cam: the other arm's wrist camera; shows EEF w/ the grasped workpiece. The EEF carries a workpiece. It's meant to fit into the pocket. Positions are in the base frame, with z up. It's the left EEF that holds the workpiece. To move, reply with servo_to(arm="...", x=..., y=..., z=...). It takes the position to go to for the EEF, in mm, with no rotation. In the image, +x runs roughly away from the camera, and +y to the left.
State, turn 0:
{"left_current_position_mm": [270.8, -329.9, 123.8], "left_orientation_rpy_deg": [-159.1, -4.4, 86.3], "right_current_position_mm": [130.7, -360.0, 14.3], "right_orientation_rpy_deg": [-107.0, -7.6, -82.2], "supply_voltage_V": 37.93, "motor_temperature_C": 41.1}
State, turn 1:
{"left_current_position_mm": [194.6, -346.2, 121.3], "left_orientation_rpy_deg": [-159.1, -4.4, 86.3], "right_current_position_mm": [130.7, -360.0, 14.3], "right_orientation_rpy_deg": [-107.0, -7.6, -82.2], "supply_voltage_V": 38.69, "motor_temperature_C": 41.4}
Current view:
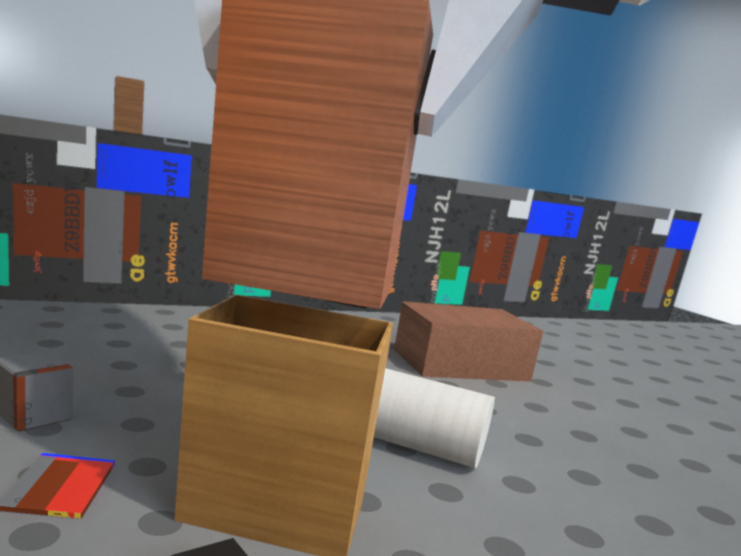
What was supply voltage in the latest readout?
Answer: 38.69 V
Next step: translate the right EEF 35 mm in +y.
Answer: servo_to(arm="right", x=130.7, y=-325.0, z=14.3)
